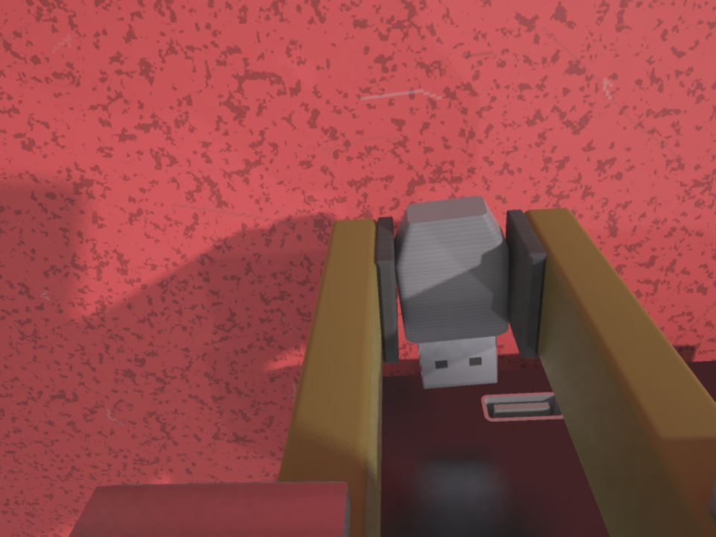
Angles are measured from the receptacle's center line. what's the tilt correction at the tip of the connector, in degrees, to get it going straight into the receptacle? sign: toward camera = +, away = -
+7°
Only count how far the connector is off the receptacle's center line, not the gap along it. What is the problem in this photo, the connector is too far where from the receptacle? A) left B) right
A
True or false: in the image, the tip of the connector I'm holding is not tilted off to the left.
True
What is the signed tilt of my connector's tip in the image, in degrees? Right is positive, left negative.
2°
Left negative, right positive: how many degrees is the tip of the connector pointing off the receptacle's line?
2°
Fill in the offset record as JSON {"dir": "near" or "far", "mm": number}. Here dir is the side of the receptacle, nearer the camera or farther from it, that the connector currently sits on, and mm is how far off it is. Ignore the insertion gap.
{"dir": "near", "mm": 4.9}
